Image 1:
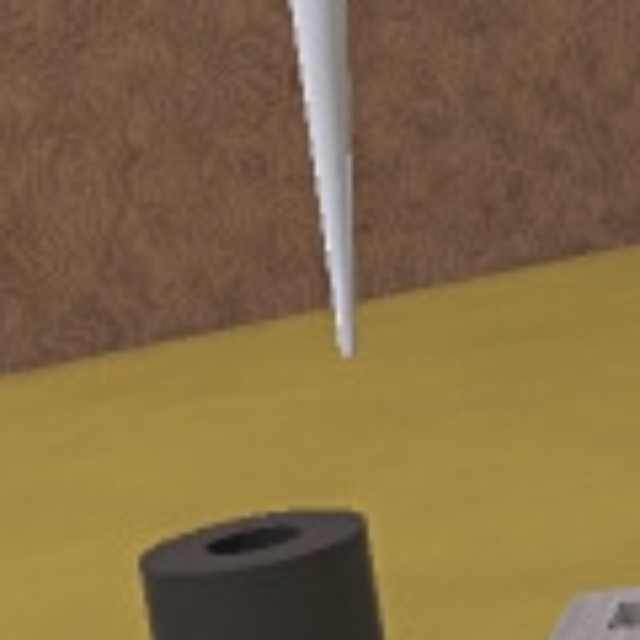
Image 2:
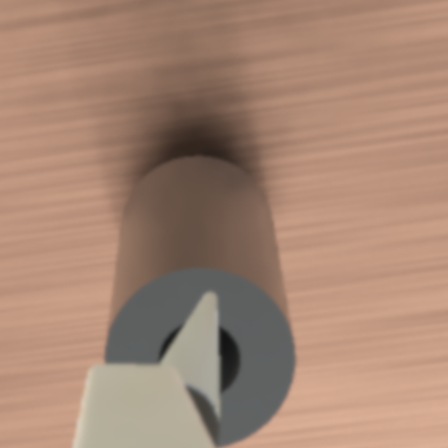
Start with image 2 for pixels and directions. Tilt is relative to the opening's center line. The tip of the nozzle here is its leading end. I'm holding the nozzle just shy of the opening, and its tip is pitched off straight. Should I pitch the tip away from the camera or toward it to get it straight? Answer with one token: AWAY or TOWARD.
TOWARD
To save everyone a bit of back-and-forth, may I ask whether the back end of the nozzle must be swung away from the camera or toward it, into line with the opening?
Away
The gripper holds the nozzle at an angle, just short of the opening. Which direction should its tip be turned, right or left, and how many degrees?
Left, 4 degrees
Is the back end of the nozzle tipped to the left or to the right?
left
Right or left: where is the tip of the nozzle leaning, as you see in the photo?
right
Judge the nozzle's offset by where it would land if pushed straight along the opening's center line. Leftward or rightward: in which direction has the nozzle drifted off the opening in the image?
Rightward
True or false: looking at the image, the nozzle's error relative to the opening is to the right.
True
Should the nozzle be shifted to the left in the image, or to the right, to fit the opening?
It should be shifted to the left.
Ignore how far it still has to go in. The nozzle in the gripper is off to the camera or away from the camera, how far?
To the camera, 12.2 mm.
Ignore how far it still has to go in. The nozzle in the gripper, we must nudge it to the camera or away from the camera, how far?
Away from the camera, 12.2 mm.
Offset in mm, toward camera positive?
12.2 mm
